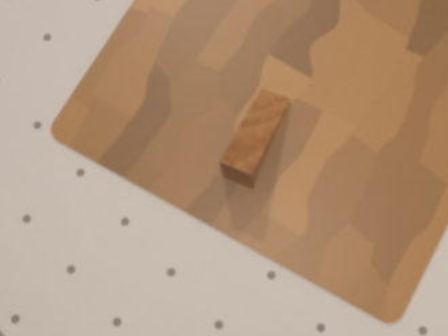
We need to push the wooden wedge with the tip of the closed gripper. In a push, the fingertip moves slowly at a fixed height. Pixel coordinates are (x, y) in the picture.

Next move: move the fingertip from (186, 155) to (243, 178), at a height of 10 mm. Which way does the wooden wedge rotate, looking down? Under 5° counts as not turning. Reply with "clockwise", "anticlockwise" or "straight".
anticlockwise
